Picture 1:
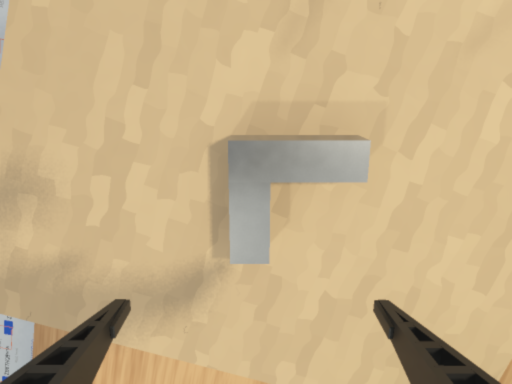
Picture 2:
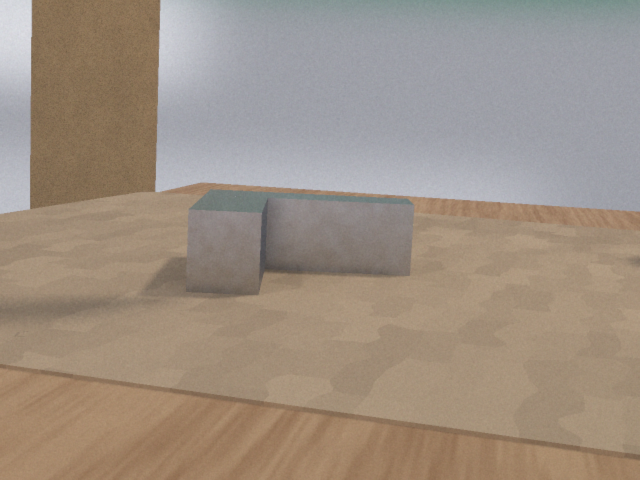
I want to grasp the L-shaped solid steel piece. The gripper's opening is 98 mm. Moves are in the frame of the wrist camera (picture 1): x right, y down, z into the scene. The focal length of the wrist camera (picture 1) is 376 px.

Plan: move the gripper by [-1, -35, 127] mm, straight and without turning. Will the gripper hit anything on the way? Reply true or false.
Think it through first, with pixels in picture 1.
Path of the gripper's tip: [252, 304] to [252, 206]
Height above the table: 138 mm to 7 mm
Nothing is in the way.
Answer: false
